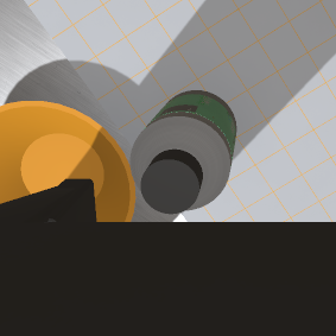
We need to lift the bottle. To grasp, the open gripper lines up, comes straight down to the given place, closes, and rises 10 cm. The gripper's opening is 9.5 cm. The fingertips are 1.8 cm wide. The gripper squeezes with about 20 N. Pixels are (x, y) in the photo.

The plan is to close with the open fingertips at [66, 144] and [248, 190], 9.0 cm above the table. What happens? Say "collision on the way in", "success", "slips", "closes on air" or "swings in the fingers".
success
